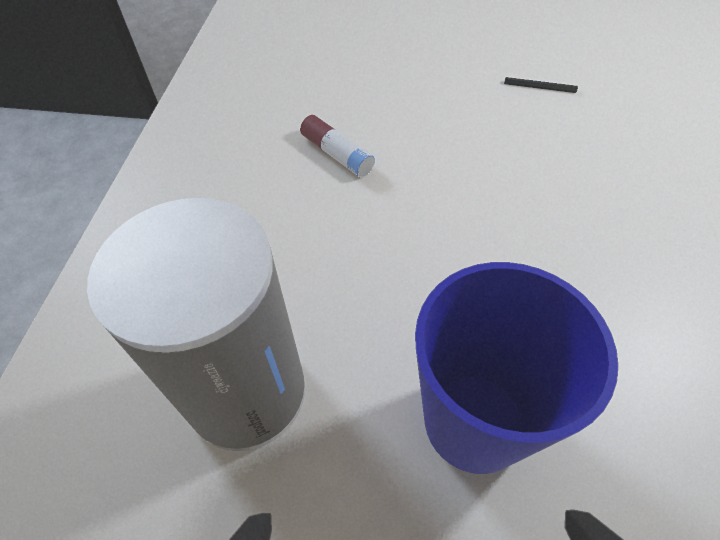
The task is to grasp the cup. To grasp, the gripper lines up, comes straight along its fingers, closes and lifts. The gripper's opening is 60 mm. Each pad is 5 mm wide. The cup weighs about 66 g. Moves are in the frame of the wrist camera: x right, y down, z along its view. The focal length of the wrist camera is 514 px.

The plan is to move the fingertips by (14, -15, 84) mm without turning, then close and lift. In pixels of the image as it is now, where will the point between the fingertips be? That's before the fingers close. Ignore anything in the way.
(430, 368)

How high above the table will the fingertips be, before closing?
98 mm

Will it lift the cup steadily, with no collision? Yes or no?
No
